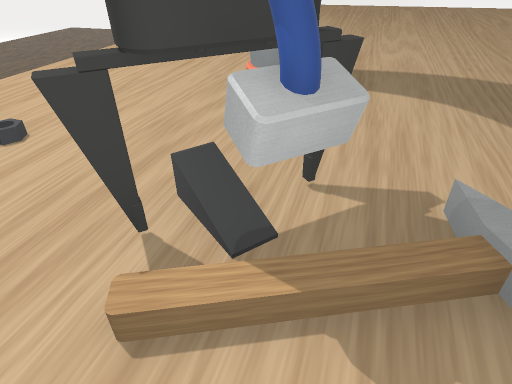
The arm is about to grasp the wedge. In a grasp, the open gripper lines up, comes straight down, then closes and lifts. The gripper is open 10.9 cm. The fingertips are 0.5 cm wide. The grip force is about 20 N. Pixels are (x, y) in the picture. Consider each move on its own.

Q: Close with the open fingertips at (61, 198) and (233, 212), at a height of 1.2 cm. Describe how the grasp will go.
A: A finger hits the wedge on the way in.

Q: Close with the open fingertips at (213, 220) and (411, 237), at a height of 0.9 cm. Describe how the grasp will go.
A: A finger hits the wedge on the way in.

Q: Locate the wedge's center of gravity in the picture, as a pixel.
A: (214, 192)

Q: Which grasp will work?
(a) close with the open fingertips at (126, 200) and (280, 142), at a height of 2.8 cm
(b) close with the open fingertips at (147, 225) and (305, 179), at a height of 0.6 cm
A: (b)

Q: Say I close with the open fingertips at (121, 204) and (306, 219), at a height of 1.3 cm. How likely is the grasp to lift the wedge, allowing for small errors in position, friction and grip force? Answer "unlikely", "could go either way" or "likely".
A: unlikely

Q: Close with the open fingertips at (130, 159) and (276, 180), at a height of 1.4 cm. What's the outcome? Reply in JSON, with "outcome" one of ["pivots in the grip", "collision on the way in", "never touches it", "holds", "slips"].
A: {"outcome": "slips"}

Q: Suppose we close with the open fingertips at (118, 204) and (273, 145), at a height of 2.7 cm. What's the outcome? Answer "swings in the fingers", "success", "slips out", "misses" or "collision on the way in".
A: misses

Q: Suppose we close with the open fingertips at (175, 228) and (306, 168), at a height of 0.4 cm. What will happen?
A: It's held firmly, and lifts cleanly.

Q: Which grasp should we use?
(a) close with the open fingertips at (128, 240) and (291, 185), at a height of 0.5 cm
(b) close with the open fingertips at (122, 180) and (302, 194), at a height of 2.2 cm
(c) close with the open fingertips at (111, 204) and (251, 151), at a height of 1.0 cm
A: (a)
